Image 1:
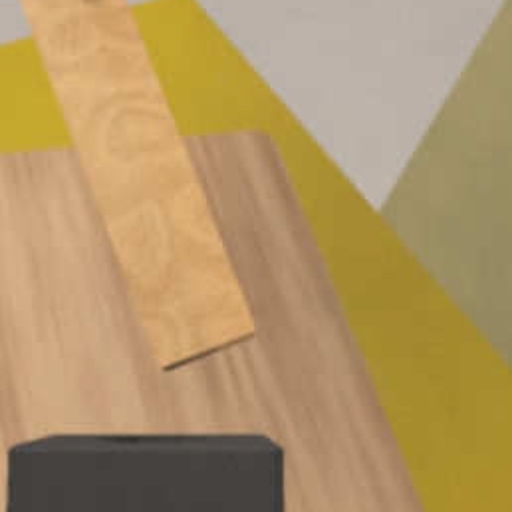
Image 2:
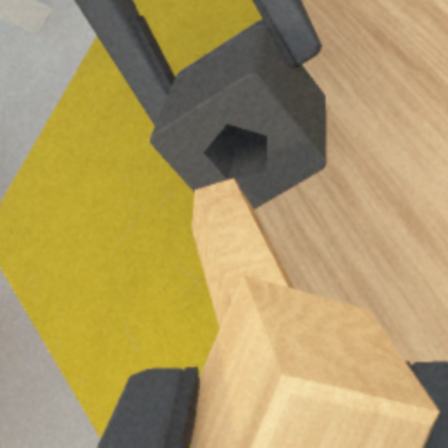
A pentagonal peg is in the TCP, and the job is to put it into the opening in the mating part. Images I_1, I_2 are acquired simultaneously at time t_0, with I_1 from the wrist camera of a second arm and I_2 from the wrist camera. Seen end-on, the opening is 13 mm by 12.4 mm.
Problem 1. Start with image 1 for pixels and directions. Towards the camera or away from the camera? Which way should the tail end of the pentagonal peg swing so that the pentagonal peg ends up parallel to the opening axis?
Away

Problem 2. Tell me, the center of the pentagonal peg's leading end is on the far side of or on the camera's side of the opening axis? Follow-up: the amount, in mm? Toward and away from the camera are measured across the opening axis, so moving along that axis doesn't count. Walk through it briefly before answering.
Image 1: tip at (207, 355), opening at (153, 439)
Image 2: tip at (220, 207), opening at (238, 153)
Let g be the gap along the axis, d the offset away from image 1's camera, and s the offset to the right in image 1
s ≈ 5.9 mm
In image 1 it looks 9.2 mm out along the axis: 1.0 g + 0.05 d = 9.2
In image 2 it looks -1.4 mm across the axis (right is positive): 0.74 d - 0.67 s = -1.4
Solving: g = 9.0 mm, d = 3.5 mm
Answer: 3.5 mm to the far side

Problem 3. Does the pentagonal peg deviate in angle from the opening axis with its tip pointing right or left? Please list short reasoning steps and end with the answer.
Tip at (207, 355)
30 mm back along its center line: (113, 112)
If it were straight, that would be at (207, 99)
The difference has a component of 93.6 px left
At about 8.55 px/mm, that's 93.6 / 8.55 = 10.9 mm
Its tail end leans asin(10.9 / 30) = 21° that way, so its tip points right
Answer: Right

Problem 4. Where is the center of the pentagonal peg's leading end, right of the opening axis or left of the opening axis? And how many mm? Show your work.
Tip at (207, 355), opening at (153, 439)
Gap along the axis ≈ 9.0 mm
Pushed straight in, it lands at (207, 437)
Its miss has a component of 54.3 px right
Scale that way ≈ 9.18 px/mm
Offset = 54.3 / 9.18 = 5.9 mm
Answer: 5.9 mm right
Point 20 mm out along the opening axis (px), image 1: (155, 253)
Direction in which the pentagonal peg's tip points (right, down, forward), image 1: [0.36, 0.93, -0.10]
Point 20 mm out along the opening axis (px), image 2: (226, 215)
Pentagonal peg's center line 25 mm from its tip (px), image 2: (243, 265)
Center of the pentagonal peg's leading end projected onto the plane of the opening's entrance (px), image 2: (226, 180)
